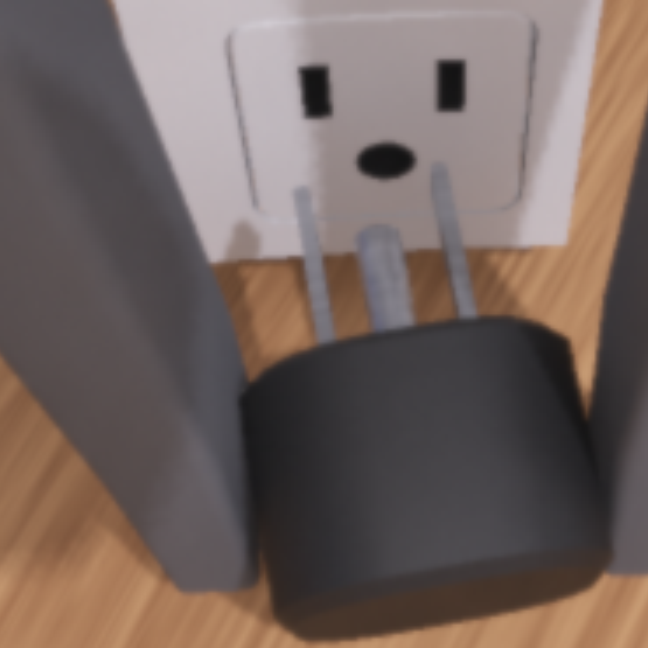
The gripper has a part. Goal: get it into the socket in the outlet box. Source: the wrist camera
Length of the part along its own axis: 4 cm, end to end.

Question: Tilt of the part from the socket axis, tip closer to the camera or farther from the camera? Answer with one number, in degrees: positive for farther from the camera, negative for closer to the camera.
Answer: -14

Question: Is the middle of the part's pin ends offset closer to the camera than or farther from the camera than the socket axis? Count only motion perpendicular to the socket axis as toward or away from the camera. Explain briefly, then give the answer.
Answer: Tip at (372, 208), socket at (384, 123)
Gap along the axis ≈ 8.0 mm
Pushed straight in, it lands at (370, 148)
Its miss has a component of 23.9 px farther from the camera
Scale that way ≈ 6.49 px/mm
Offset = 23.9 / 6.49 = 3.7 mm
Answer: farther

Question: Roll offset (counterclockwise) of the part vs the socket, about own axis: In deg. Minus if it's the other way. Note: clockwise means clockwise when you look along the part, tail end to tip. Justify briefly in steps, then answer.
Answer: Across its tip, its midline runs from (300, 221) to (445, 196)
Matched to the socket, that would run from (300, 220) to (445, 197)
So it's rolled about 2° counterclockwise
Answer: 2

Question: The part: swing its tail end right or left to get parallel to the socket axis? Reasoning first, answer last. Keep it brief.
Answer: Tip at (372, 208)
30 mm back along its center line: (427, 500)
If it were straight, that would be at (382, 477)
The difference has a component of 44.8 px right
At about 11.19 px/mm, that's 44.8 / 11.19 = 4.0 mm
Its tail end leans asin(4.0 / 30) = 8° that way, so its tip points left
Answer: left

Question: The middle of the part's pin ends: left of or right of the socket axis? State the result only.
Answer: left

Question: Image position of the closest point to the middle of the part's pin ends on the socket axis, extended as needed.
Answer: (386, 184)
